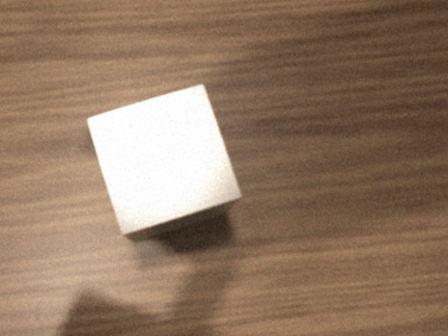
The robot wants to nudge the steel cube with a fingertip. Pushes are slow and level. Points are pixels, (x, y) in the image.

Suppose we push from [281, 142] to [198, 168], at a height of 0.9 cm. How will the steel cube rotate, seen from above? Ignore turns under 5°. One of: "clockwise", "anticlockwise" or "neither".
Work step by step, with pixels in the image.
In the image, it goes mostly left.
The center of mass is at [165, 171]. Projected to the push's height, it's at [165, 177].
The push's line passes through the center of mass.
Pushing left, through the center of mass, slides it with almost no turn.
Answer: neither
